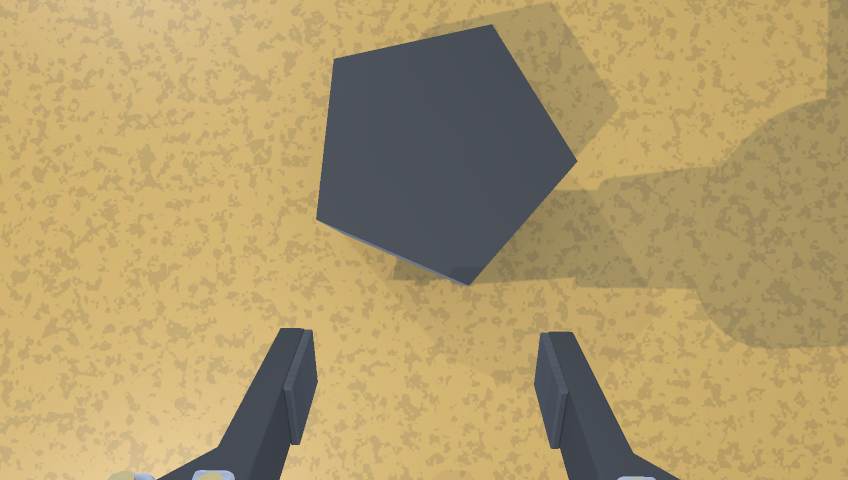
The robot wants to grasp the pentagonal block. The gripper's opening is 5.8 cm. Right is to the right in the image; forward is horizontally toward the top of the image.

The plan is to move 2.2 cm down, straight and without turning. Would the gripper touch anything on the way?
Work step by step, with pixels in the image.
Path of the gripper's tip: (426, 357) to (426, 346)
Height above the table: 4.7 cm to 2.6 cm
Nothing is in the way.
Answer: No
